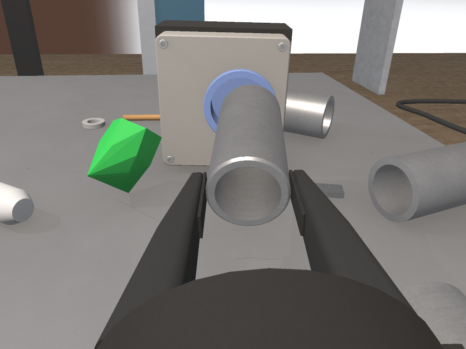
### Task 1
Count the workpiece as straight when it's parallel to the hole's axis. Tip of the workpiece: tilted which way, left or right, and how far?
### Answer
4° to the right

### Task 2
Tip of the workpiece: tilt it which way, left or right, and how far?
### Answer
4° to the left

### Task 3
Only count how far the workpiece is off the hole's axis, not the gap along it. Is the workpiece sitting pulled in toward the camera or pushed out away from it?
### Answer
Pushed out away from the camera, 2.4 mm.

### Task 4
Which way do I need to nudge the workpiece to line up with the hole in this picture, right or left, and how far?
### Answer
Left, 6.1 mm

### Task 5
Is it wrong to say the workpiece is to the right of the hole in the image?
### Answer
No

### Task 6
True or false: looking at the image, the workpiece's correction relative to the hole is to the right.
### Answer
False

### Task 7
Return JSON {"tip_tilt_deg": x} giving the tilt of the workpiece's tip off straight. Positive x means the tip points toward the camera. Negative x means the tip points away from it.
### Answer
{"tip_tilt_deg": 6}

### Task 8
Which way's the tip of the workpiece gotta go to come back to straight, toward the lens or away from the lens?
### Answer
Away
